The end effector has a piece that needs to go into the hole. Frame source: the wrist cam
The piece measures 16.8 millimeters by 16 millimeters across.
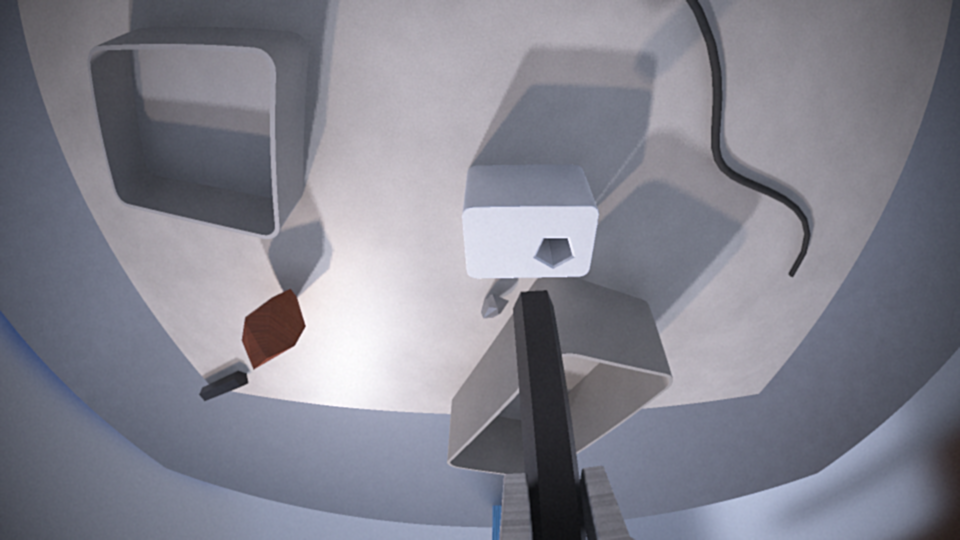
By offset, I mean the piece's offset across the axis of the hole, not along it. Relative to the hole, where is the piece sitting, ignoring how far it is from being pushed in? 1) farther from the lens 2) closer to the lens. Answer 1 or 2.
2

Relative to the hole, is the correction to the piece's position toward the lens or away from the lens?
Away from the lens

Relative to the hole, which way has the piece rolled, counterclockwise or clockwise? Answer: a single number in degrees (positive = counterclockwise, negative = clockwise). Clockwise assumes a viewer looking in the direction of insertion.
1

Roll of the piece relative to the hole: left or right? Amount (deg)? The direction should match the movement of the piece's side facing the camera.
left, 1°

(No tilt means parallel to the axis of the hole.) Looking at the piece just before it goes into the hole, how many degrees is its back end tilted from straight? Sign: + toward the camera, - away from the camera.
-2°

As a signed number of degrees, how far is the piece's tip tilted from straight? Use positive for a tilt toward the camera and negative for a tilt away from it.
+2°
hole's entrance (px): (554, 252)
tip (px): (533, 302)
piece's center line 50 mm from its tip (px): (547, 416)
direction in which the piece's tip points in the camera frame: [-0.01, -0.67, 0.74]
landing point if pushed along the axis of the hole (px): (528, 250)
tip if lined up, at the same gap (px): (563, 303)
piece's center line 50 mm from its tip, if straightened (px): (542, 415)
